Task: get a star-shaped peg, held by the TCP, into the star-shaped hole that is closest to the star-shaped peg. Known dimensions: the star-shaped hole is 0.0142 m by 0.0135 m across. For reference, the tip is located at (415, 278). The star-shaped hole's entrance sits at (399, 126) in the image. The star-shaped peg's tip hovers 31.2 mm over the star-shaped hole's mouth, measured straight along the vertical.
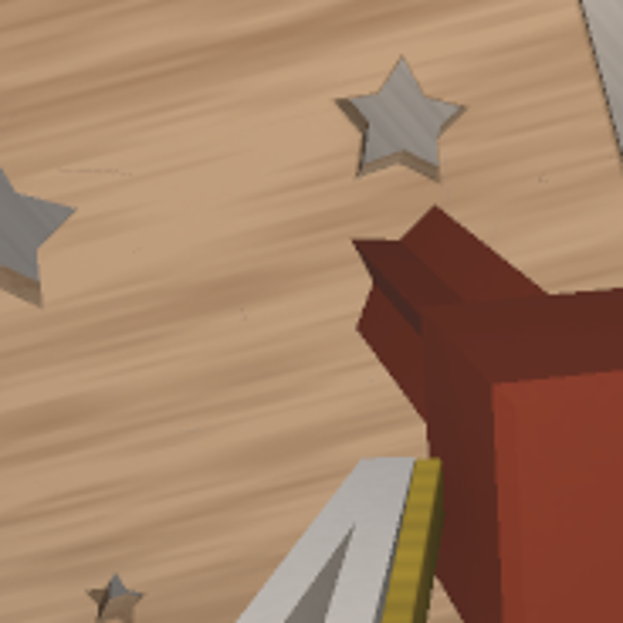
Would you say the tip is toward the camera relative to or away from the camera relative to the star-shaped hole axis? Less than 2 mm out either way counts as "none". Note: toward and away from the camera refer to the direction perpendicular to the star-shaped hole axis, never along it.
Away
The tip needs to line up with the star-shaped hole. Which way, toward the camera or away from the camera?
Toward
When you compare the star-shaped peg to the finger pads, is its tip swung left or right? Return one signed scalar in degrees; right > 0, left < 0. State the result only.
-15.9
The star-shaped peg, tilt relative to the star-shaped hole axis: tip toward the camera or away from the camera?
Away
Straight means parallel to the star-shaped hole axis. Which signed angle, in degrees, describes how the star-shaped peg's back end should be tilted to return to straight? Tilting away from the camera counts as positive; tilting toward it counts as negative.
+12.0°
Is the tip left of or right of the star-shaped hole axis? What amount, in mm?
Right, 6.0 mm
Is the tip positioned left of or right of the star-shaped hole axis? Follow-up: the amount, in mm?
Right, 6.0 mm
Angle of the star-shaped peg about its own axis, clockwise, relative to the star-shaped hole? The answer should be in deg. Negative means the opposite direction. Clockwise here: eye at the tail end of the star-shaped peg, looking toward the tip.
13.3
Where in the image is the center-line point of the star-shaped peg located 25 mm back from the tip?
(473, 337)
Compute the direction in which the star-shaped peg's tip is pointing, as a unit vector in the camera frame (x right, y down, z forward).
[-0.26, -0.12, 0.96]
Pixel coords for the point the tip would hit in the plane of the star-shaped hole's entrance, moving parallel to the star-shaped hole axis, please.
(440, 184)
